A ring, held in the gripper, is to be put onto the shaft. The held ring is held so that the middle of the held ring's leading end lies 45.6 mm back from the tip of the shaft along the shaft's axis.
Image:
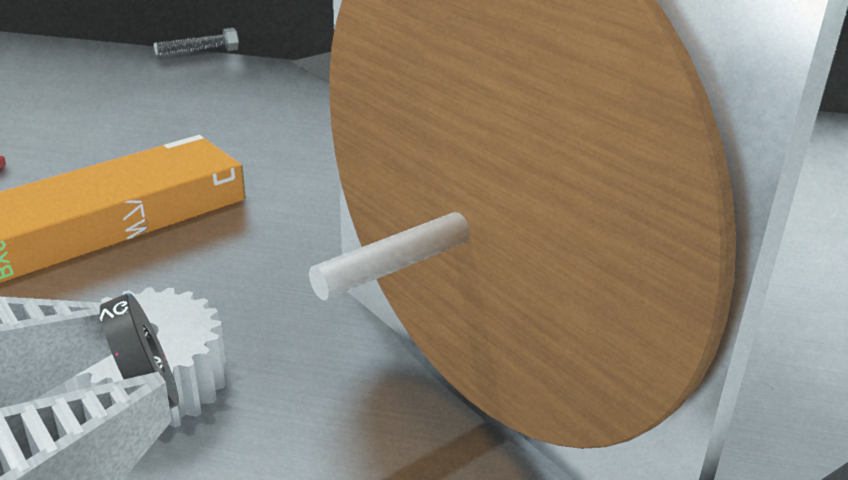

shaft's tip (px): (318, 283)
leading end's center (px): (154, 348)
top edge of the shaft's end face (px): (312, 266)
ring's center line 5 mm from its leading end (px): (134, 357)
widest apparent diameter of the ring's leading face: 123 px
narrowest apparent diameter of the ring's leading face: 17 px
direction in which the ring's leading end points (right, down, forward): [0.90, -0.39, 0.19]
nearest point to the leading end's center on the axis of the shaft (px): (156, 347)
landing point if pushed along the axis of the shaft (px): (315, 284)

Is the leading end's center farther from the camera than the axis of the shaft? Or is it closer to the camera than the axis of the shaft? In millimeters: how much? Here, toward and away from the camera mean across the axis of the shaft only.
2.0 mm farther

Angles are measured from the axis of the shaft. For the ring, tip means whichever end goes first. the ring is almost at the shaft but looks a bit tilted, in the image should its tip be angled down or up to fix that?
its tip should be angled down.

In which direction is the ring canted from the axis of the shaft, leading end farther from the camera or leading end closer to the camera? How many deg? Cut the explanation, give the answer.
21° closer
